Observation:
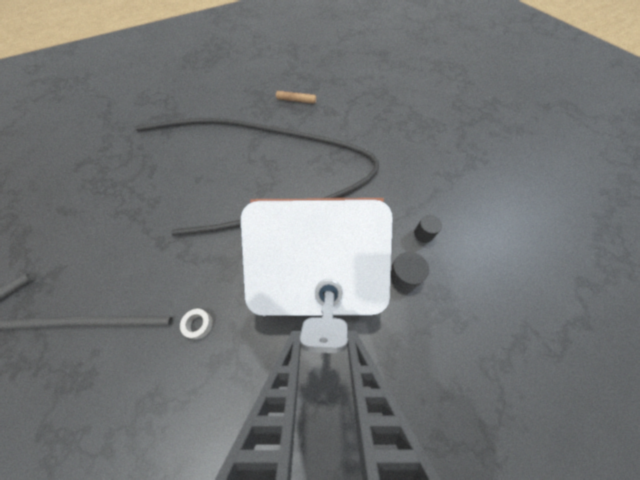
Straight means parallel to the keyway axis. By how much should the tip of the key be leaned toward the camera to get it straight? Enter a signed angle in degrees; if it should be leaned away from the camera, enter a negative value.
-8.4°
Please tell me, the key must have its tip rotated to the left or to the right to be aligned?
To the left.
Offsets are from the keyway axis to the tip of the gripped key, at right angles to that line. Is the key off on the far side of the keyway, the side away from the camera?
No
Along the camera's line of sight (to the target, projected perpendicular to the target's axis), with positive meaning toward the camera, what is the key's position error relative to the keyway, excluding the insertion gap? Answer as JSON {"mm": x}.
{"mm": 1.5}
